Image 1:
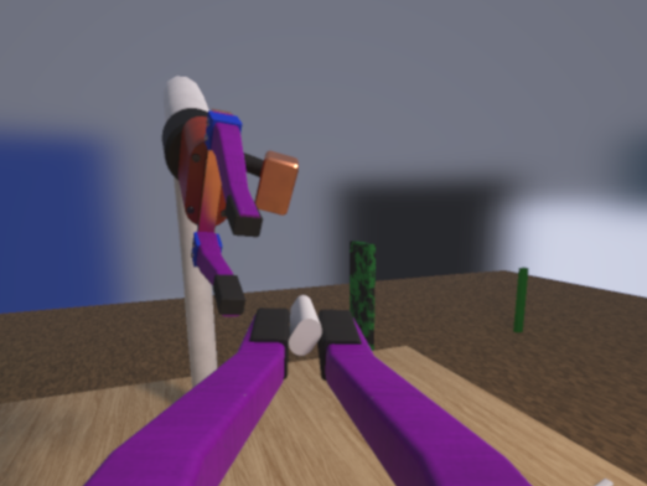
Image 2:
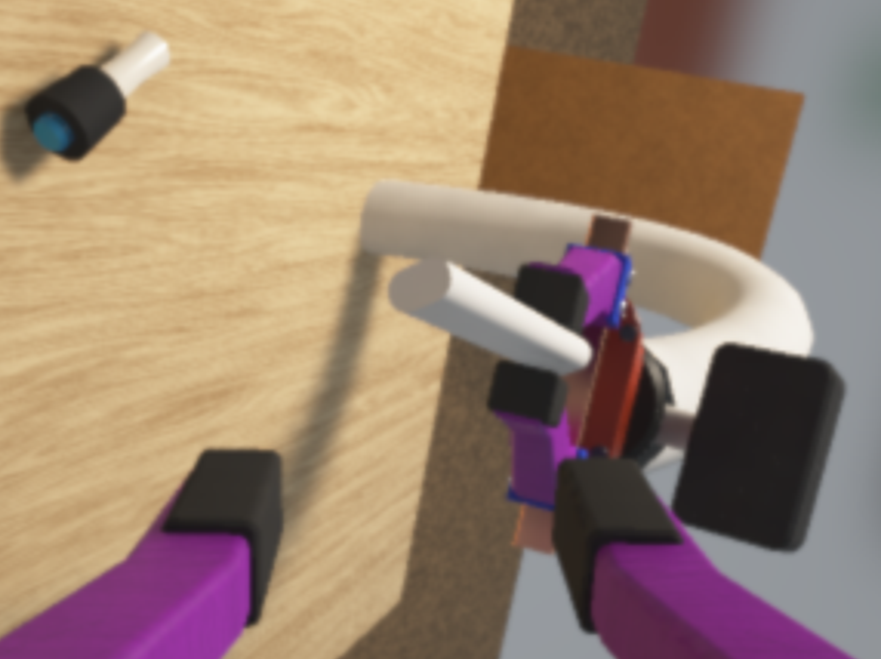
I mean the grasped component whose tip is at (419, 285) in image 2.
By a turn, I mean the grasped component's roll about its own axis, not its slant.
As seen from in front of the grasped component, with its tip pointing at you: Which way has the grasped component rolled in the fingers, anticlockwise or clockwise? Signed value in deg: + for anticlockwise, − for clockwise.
31.5
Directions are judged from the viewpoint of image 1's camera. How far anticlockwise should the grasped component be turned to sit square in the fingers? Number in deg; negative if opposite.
31.5
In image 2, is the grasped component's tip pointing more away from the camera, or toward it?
toward
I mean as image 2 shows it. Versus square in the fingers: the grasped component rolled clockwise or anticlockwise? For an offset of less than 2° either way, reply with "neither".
anticlockwise
